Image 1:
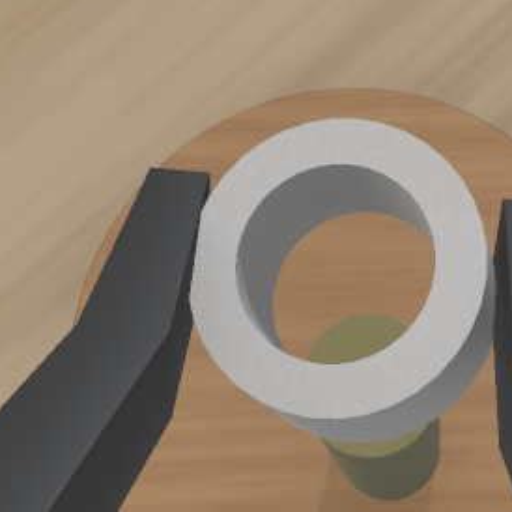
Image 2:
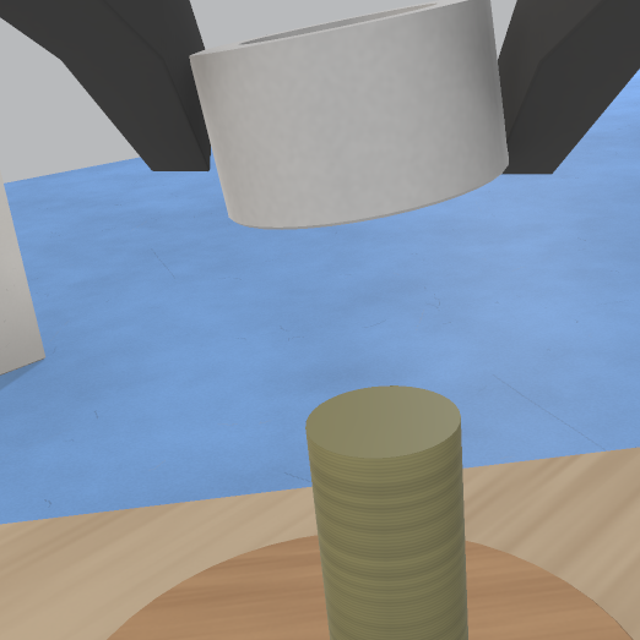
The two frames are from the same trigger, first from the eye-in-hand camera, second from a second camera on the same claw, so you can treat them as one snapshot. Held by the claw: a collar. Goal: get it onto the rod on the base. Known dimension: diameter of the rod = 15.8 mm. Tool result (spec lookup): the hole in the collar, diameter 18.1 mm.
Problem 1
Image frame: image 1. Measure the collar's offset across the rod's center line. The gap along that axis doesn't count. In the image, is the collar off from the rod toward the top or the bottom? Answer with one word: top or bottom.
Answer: top
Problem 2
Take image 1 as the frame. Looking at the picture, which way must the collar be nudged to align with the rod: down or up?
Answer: Down
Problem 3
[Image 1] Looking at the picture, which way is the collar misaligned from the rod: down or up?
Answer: Up
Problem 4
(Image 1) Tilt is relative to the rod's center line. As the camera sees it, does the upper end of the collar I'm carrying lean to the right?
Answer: No
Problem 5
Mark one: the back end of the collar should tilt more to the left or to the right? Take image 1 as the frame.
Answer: right
